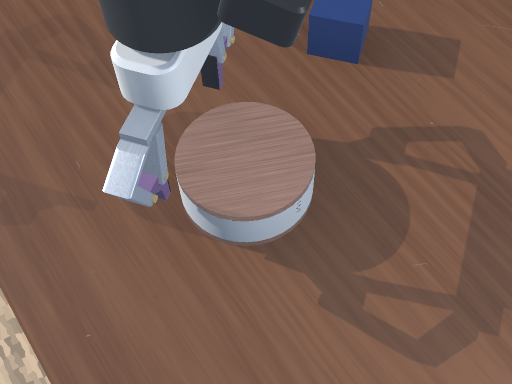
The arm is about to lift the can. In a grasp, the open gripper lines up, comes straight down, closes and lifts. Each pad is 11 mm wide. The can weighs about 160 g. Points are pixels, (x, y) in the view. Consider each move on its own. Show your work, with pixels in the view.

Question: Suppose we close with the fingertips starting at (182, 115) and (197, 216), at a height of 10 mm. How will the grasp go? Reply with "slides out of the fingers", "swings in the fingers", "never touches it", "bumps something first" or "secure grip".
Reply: Way in: a finger hits the can at (203, 193).
Answer: bumps something first

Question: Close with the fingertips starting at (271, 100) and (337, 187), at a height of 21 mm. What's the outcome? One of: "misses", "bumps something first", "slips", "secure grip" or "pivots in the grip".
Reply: Way in: clear.
The fingers overlap it by 14 mm from their tips.
They meet a corner or a slope.
That's too steep for friction to hold.
Answer: slips
